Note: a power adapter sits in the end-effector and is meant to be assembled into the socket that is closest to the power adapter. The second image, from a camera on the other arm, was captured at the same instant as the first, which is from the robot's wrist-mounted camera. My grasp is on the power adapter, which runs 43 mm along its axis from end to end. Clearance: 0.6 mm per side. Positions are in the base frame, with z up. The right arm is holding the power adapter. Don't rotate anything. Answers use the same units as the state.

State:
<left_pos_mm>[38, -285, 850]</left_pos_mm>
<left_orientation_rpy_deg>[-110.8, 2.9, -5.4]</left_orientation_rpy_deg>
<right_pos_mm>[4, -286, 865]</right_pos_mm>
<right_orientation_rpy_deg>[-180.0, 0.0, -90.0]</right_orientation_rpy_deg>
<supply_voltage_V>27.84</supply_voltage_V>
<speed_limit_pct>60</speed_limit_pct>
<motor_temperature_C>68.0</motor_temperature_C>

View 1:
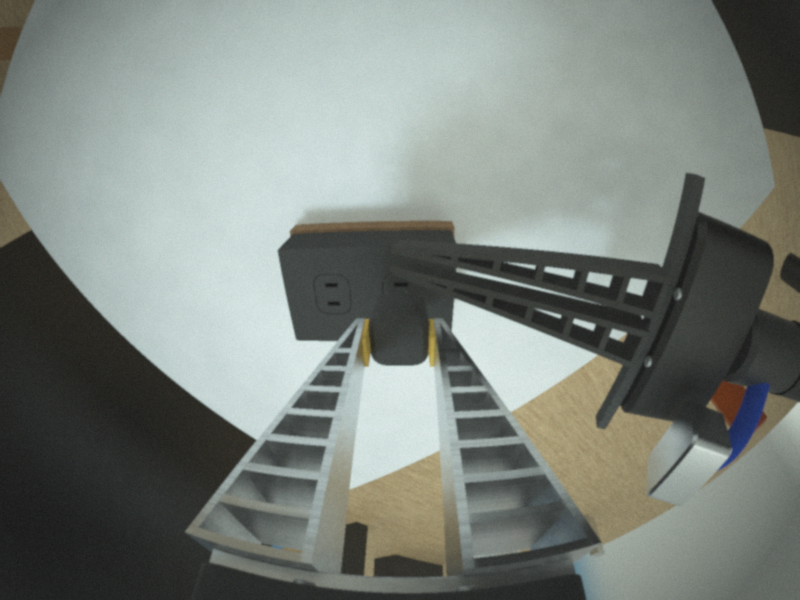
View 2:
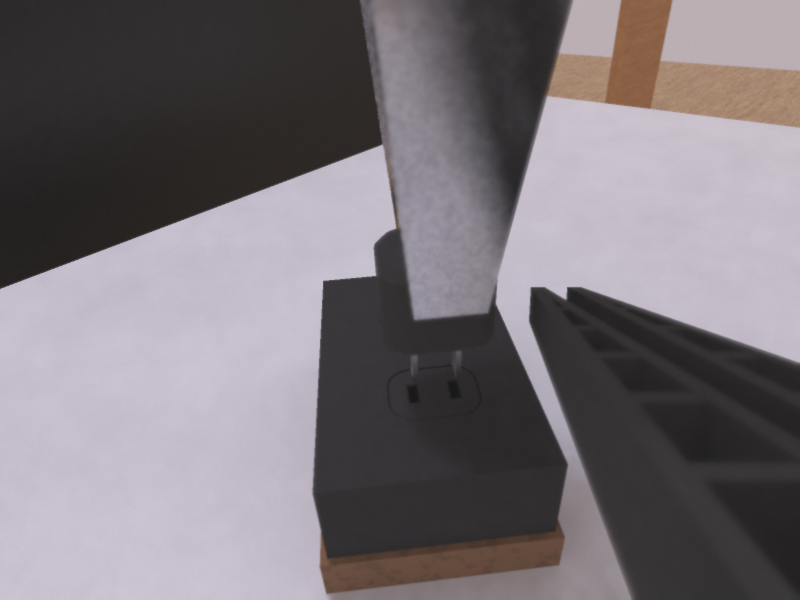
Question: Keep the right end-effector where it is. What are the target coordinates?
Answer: [4, -286, 865]
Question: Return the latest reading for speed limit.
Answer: 60%
